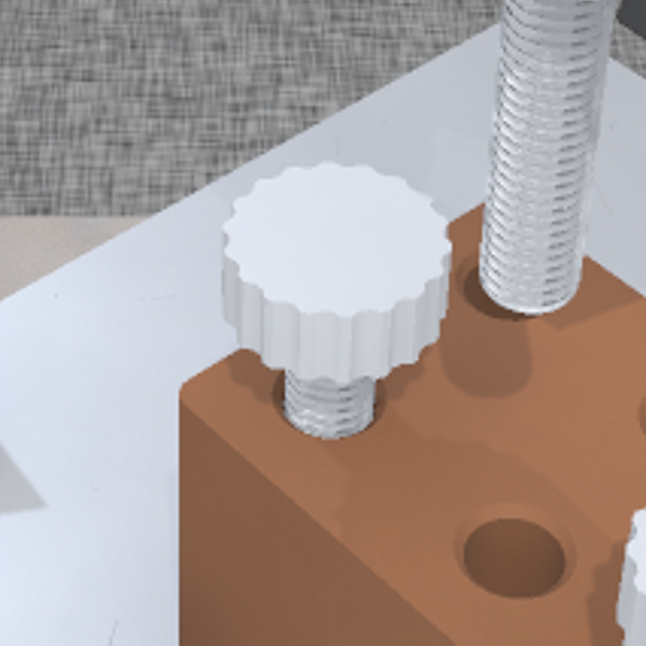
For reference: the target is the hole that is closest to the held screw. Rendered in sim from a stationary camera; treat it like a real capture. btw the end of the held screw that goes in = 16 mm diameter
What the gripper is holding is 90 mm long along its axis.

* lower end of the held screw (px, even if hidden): [528, 278]
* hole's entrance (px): [515, 550]
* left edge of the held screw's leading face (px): [482, 272]
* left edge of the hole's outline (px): [464, 542]
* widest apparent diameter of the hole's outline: 103 px
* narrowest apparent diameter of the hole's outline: 78 px
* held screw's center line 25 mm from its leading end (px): [541, 165]
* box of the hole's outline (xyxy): [464, 511, 566, 590]
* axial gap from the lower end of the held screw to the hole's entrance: 50.7 mm
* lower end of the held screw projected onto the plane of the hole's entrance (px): [505, 500]
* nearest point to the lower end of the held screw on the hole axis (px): [539, 326]
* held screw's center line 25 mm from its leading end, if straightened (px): [541, 156]
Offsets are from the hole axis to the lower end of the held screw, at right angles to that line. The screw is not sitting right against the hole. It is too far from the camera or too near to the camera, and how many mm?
Too far from the camera, by 10.3 mm.
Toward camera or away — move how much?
10.3 mm toward the camera.
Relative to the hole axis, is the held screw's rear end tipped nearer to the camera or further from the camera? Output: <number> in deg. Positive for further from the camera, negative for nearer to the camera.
-5
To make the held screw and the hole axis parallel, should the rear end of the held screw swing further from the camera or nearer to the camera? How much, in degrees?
5° further
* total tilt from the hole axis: 5°
